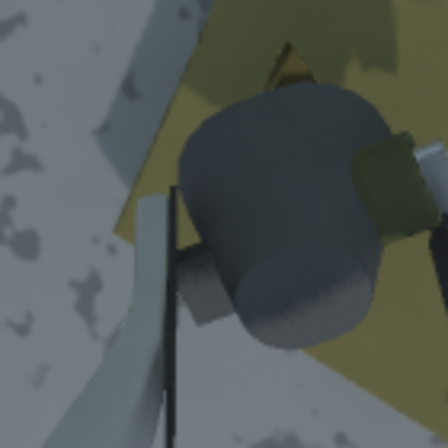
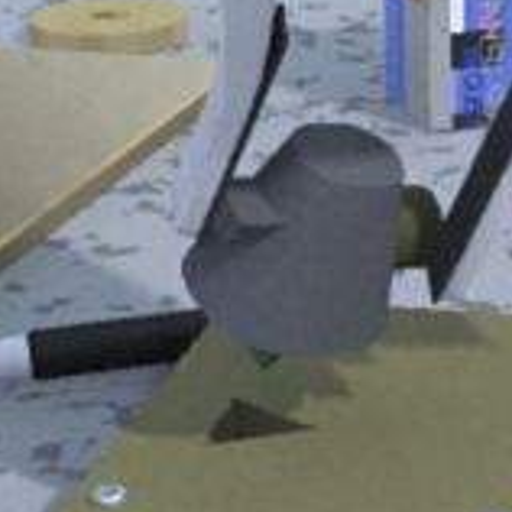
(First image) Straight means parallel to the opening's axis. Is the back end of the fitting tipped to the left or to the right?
right
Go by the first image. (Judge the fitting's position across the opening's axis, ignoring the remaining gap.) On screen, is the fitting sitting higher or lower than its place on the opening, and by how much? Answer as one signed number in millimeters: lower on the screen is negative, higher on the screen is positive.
-1.2 mm
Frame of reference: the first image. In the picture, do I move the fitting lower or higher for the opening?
Move it higher in the picture.
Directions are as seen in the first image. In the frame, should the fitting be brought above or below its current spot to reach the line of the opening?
Above
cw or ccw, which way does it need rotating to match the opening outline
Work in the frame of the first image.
cw
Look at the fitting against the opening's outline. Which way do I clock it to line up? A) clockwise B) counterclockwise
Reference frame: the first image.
A
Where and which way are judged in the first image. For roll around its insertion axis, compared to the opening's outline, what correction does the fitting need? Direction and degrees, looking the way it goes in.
Clockwise 45°
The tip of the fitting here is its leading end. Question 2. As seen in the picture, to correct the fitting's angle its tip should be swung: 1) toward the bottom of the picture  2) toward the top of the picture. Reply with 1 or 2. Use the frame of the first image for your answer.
1
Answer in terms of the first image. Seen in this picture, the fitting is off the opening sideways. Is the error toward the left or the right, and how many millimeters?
Toward the right, 2.0 mm
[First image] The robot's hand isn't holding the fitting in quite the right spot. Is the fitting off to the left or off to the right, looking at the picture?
It's off to the right.
